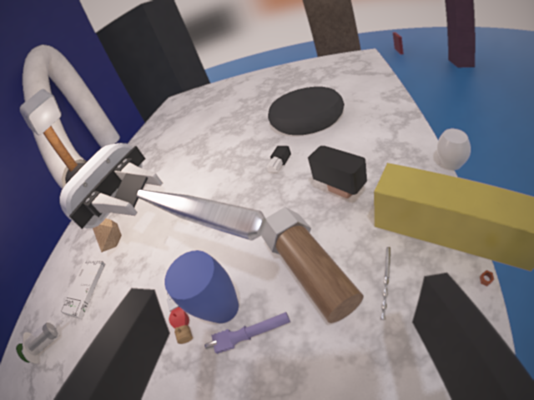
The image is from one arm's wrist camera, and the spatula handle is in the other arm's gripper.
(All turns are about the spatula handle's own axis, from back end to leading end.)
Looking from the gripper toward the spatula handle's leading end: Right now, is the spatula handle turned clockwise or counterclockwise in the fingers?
clockwise
